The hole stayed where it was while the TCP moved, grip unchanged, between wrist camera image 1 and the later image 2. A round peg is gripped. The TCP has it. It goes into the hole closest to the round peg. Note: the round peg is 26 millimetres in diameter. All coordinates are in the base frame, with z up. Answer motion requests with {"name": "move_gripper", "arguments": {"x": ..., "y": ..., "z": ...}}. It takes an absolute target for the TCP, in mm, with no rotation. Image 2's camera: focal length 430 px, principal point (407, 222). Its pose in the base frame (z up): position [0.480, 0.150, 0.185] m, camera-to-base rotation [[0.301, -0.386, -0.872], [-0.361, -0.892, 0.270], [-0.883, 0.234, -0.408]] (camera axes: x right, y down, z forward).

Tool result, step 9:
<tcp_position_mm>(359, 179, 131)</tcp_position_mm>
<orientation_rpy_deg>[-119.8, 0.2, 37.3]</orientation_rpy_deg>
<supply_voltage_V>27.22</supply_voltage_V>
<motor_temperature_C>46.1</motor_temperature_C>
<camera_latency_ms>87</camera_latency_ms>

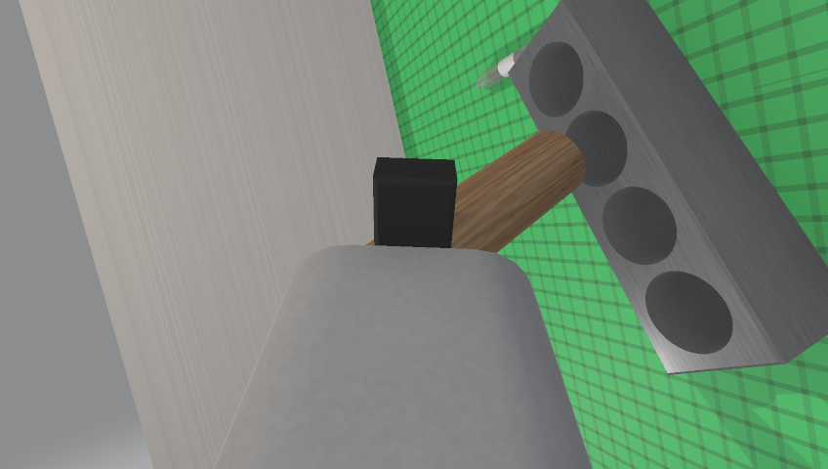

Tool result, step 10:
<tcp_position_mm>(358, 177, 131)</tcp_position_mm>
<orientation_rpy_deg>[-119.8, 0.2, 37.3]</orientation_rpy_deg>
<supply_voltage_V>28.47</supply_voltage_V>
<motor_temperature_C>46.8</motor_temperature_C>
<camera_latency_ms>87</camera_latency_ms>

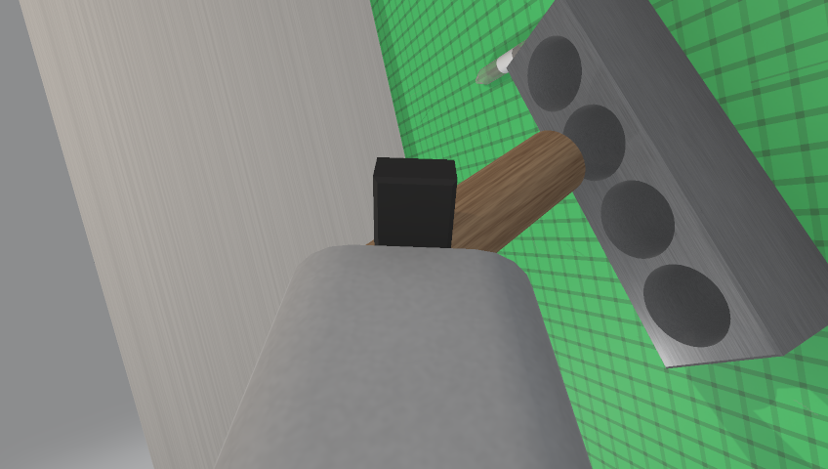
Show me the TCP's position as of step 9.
(359, 179, 131)
